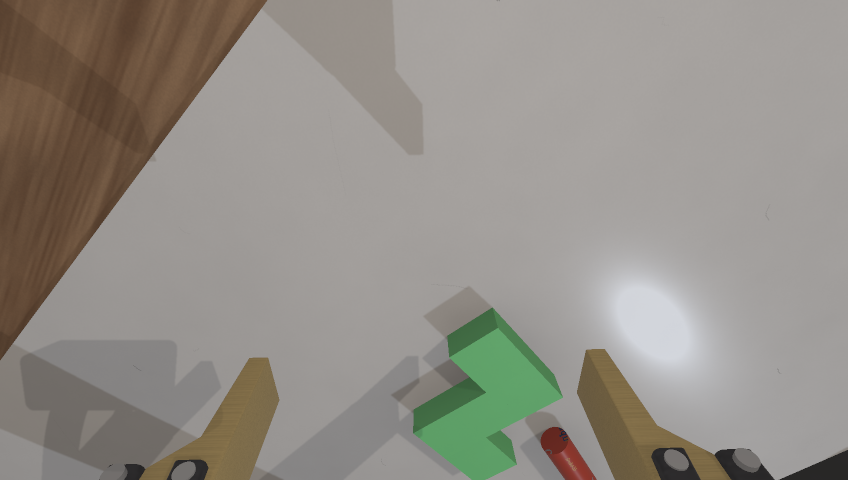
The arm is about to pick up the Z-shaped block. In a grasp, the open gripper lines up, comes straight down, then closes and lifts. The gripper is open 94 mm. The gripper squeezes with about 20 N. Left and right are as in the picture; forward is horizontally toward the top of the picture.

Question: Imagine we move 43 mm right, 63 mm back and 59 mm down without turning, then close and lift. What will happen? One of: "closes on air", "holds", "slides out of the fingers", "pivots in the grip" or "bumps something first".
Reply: holds

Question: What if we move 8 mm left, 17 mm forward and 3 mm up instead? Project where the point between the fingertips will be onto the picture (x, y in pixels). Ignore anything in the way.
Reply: (400, 340)

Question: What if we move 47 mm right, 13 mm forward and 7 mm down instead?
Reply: (579, 326)
